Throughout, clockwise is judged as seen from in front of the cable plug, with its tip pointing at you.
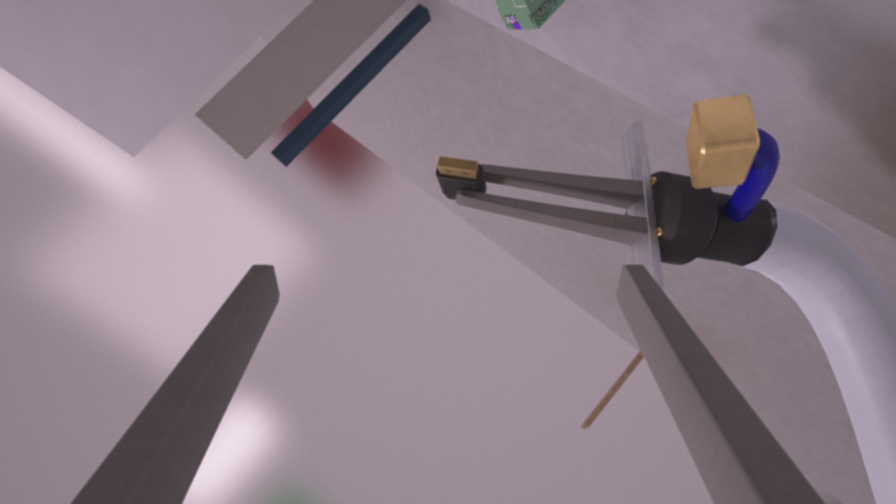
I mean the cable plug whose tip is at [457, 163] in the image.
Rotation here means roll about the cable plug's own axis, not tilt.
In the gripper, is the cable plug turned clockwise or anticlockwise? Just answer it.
Clockwise

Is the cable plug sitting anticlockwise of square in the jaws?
No
